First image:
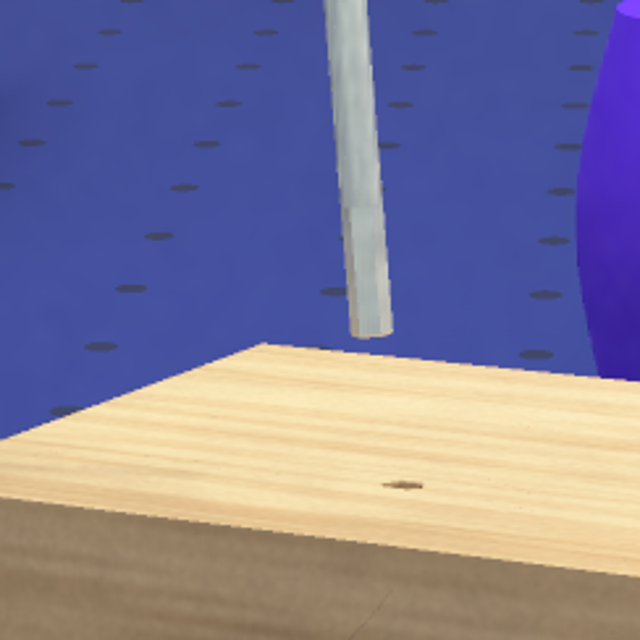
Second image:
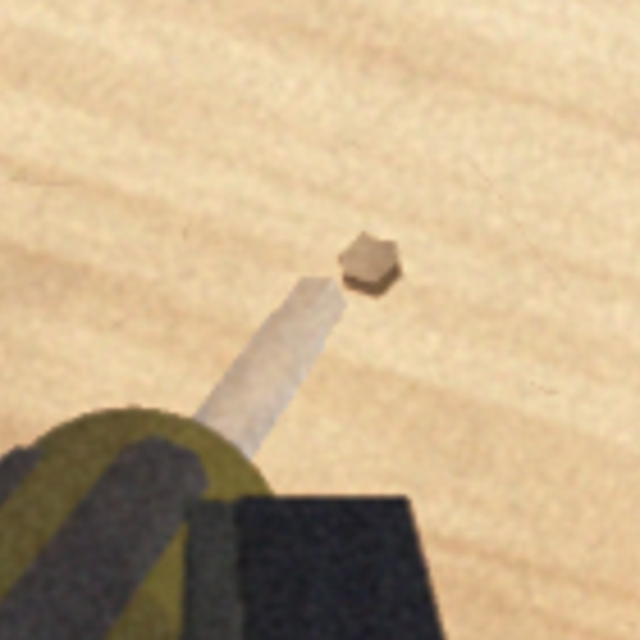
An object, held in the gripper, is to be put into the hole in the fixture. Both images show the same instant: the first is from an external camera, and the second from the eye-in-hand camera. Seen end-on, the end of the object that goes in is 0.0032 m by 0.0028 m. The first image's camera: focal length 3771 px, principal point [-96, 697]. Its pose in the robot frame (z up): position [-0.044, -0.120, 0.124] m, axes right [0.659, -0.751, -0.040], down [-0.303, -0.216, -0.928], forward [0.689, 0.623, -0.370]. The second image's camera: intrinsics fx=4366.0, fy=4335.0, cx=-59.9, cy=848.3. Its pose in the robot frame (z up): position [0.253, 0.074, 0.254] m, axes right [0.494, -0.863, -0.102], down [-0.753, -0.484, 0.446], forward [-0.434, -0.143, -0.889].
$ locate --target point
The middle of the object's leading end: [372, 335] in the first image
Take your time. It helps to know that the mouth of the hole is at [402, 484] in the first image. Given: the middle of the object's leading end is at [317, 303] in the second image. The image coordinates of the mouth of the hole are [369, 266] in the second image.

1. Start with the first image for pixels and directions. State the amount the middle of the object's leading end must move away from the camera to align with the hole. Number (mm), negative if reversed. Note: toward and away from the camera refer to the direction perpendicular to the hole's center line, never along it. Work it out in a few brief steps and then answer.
Tip at [372, 335], hole at [402, 484]
Gap along the axis ≈ 11.4 mm
Pushed straight in, it lands at [364, 481]
Its miss has a component of 1.5 px away from the camera
Scale that way ≈ 2.57 px/mm
Offset = 1.5 / 2.57 = 0.6 mm
Answer: -0.6
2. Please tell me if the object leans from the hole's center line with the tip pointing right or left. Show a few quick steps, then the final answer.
Tip at [372, 335]
20 mm back along its center line: [351, 73]
If it were straight, that would be at [386, 73]
The difference has a component of 35.3 px left
At about 13.37 px/mm, that's 35.3 / 13.37 = 2.6 mm
Its tail end leans asin(2.6 / 20) = 7° that way, so its tip points right
Answer: right
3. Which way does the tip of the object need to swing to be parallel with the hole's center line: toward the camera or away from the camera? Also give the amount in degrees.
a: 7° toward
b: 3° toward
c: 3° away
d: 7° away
c
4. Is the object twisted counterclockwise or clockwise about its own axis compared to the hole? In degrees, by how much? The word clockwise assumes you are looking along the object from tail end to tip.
counterclockwise, 16°
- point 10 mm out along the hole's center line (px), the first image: [409, 356]
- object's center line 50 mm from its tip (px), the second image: [170, 511]
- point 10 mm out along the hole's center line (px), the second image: [374, 306]
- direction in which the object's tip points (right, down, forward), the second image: [0.20, -0.29, 0.94]
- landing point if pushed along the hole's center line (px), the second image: [313, 258]
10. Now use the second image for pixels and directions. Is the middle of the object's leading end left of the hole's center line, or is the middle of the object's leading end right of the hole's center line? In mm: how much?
left, 3.0 mm
